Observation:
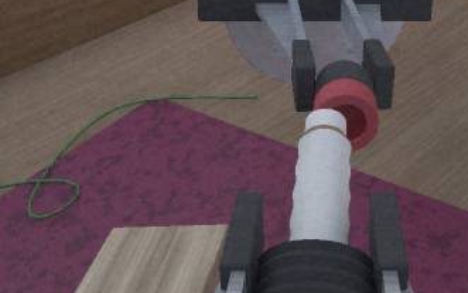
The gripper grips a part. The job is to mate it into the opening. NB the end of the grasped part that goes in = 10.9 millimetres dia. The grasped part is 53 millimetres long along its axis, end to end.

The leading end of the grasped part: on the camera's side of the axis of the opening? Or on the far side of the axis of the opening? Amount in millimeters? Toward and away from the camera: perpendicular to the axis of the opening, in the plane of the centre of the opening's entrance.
2.8 mm to the camera's side
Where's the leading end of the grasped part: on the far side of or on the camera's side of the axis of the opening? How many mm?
2.8 mm to the camera's side
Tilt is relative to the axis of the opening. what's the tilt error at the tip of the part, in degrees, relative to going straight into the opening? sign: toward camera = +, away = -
+21.6°
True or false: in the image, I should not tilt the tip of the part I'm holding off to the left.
False
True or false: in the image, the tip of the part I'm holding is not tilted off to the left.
True
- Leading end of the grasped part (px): [326, 121]
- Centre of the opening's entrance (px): [346, 123]
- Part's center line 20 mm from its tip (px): [322, 188]
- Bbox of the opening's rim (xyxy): [325, 105, 366, 141]
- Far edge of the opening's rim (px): [346, 141]
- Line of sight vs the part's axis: 51.6°
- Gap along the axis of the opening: 3.4 mm
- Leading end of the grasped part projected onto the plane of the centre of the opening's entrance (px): [326, 115]
